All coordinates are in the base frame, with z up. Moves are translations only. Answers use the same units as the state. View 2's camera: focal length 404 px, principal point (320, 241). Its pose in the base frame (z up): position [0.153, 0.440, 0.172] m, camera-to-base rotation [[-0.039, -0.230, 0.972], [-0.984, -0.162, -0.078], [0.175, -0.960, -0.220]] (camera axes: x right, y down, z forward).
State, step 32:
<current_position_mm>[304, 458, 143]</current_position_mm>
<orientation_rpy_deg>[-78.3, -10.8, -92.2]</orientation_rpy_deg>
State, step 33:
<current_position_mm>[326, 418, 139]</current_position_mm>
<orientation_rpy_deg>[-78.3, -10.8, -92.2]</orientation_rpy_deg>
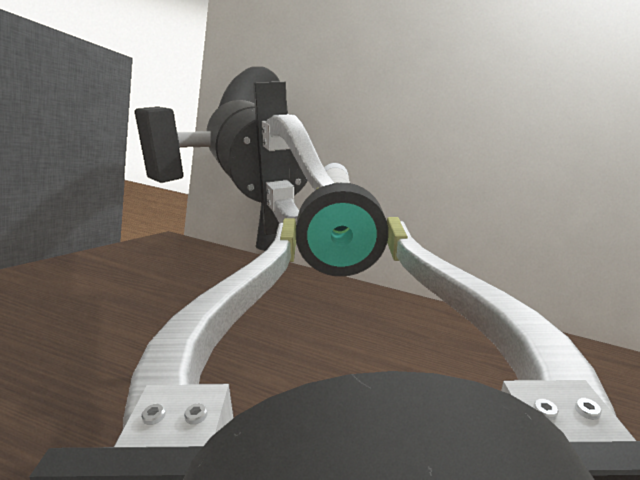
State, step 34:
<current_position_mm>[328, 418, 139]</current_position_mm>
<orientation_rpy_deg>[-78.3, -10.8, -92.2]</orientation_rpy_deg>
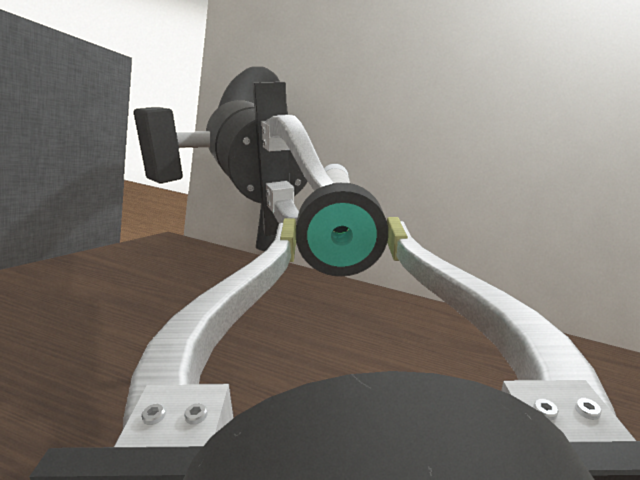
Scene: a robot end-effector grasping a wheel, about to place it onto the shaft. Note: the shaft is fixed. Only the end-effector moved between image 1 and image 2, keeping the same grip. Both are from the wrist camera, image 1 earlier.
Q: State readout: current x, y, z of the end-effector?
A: [328, 418, 139]
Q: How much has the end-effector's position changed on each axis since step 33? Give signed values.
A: [2, 0, 0]
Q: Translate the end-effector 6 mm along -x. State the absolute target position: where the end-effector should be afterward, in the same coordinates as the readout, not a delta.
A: [322, 418, 139]
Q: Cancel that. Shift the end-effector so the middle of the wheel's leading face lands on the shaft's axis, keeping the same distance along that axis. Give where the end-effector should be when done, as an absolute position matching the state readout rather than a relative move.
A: [328, 418, 139]
